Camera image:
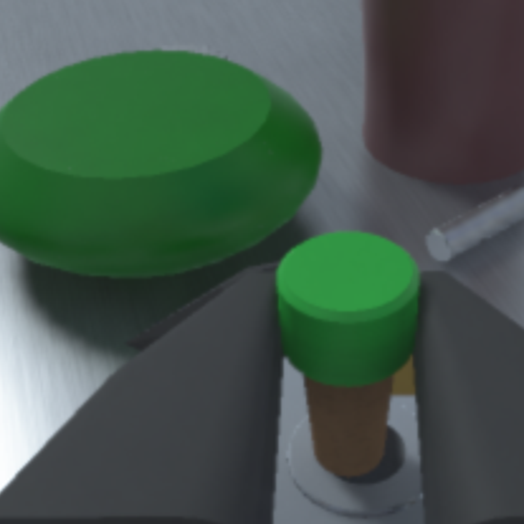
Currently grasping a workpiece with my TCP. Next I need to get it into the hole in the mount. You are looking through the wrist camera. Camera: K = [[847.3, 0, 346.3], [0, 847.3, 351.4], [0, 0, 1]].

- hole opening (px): (363, 450)
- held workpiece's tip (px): (348, 448)
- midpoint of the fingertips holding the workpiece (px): (348, 304)
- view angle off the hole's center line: 39.8°
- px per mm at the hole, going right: 6.2
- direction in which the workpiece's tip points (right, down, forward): [0.00, 0.72, 0.69]
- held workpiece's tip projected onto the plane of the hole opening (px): (348, 449)

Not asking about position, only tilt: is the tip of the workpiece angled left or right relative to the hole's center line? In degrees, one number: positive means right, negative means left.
0.0

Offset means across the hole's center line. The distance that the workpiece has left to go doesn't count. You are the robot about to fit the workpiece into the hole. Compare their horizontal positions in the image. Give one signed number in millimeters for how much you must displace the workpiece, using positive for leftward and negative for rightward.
-2.4 mm

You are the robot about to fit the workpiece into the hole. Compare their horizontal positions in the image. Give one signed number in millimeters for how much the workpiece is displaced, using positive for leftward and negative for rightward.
+2.4 mm
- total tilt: 0.0°
